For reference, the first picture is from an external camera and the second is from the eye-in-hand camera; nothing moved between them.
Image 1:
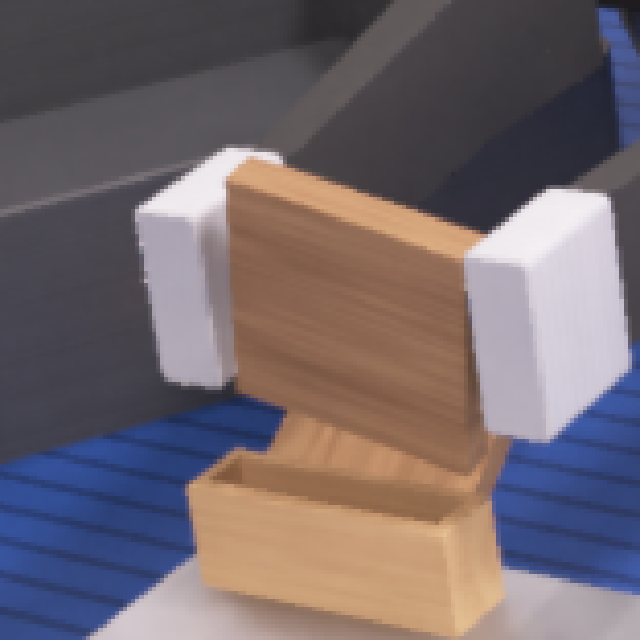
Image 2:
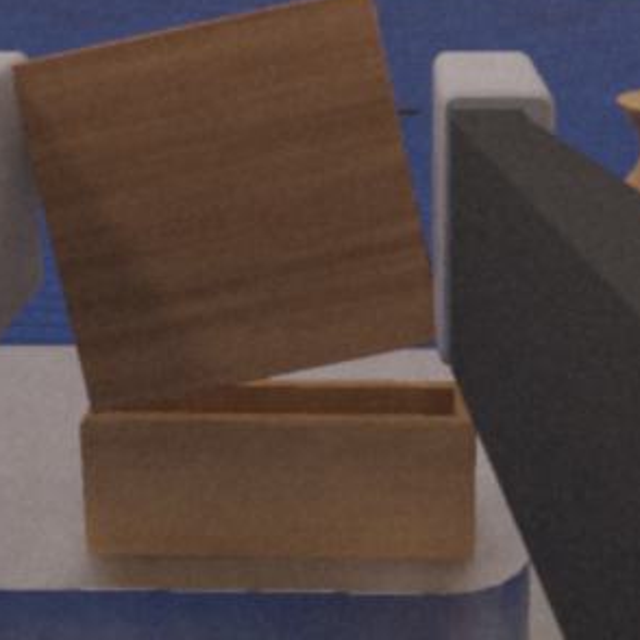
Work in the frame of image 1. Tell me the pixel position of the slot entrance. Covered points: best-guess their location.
(336, 489)

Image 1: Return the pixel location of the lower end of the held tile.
(362, 421)

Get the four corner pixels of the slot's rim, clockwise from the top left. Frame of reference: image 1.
(207, 479), (239, 455), (468, 499), (437, 524)

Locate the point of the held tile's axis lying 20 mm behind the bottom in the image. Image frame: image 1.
(358, 302)

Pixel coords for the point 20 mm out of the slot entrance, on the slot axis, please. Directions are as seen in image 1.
(315, 352)

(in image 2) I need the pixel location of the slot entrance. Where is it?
(283, 399)

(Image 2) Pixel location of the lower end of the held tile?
(271, 370)

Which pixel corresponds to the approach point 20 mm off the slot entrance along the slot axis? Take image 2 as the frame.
(279, 220)

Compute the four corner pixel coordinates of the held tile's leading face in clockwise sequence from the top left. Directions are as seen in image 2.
(106, 398), (444, 327), (445, 341), (92, 415)

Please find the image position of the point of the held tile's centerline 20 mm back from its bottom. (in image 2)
(227, 177)

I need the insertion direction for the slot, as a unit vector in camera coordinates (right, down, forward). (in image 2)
[0.00, 0.98, 0.22]

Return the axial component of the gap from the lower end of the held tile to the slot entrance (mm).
6.4

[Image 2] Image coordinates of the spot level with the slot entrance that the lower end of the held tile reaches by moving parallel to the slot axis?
(272, 429)

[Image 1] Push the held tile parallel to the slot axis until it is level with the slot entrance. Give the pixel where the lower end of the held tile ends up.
(369, 464)

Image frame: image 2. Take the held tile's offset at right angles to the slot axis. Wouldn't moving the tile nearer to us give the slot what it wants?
No

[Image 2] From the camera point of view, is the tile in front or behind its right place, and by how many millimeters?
In front, 7.3 mm

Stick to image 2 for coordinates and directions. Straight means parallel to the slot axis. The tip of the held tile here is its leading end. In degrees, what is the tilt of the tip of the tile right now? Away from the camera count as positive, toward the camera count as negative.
-9°

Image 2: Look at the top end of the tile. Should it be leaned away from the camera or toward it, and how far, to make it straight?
Toward the camera, 9 degrees

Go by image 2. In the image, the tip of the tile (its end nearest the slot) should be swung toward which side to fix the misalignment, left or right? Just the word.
left

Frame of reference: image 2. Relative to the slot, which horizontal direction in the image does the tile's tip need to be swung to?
Left

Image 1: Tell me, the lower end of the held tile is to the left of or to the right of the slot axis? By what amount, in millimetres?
4.8 mm right

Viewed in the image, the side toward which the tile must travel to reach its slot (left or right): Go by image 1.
Left
